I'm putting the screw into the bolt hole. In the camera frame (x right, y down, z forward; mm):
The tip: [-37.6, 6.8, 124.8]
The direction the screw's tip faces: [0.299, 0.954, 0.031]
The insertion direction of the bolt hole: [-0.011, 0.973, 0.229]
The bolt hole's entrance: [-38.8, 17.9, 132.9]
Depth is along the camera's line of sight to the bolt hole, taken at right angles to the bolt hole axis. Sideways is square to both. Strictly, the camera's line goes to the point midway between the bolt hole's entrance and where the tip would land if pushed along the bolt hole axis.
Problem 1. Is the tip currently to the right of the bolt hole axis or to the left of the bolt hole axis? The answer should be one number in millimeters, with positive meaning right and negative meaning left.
-0.5
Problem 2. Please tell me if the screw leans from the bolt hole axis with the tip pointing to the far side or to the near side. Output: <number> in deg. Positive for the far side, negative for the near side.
-16
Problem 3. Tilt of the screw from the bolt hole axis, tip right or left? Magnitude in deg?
14° right
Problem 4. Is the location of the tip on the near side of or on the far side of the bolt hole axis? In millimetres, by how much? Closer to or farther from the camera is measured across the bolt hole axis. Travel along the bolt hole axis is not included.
5.4 mm to the near side
